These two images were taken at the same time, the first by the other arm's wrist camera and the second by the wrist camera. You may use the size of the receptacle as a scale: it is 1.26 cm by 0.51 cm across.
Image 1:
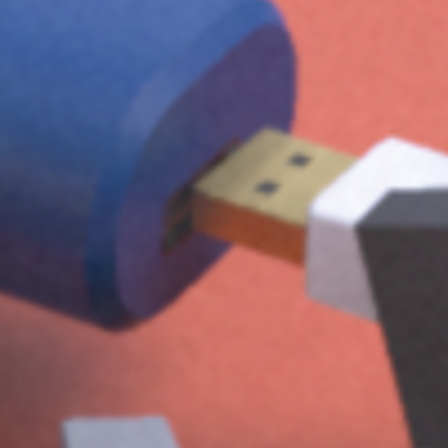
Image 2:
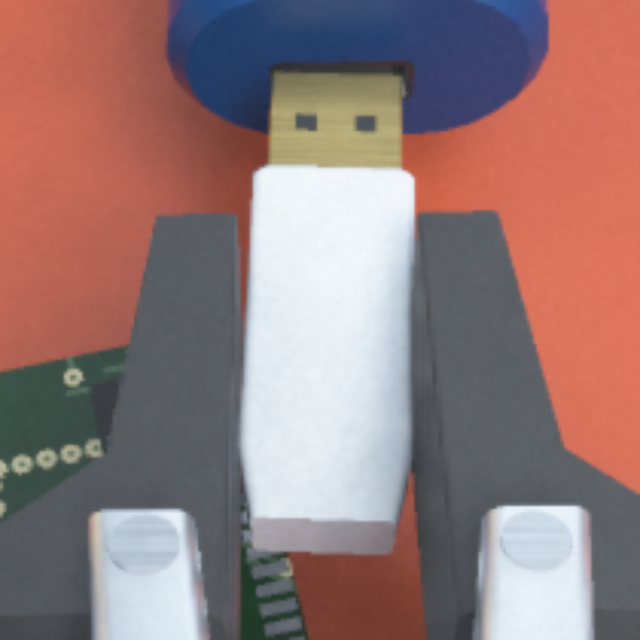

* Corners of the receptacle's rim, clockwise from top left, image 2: (275, 66), (409, 64), (405, 96), (276, 98)
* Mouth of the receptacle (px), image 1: (201, 196)
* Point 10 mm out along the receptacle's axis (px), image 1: (299, 227)
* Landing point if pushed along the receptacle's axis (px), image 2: (336, 61)
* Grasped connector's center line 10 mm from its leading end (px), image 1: (324, 210)
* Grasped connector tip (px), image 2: (337, 86)
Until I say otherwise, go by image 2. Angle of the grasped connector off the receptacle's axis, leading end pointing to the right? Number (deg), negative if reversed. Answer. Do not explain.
2.7
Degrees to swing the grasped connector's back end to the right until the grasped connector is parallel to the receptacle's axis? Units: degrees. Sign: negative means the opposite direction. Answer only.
2.7
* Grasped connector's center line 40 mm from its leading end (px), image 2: (324, 484)
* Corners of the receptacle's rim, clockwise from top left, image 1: (166, 204), (237, 139), (235, 188), (164, 253)
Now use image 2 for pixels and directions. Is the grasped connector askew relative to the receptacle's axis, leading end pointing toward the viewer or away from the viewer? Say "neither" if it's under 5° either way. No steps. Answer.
neither
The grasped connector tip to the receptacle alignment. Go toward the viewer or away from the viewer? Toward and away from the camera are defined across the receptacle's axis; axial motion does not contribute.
Away
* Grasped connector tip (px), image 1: (227, 178)
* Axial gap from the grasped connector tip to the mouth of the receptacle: 3 mm
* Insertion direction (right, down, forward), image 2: [-0.01, -0.91, 0.42]
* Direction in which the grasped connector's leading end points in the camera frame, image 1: [-0.79, -0.38, 0.47]
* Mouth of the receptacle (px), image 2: (341, 81)
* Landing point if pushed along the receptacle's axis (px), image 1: (199, 169)
